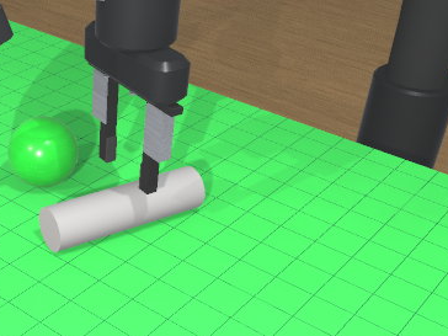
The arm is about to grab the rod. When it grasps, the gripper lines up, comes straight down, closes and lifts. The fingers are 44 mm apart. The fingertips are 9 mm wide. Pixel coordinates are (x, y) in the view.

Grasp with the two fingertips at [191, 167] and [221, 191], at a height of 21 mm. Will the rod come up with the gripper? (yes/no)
no
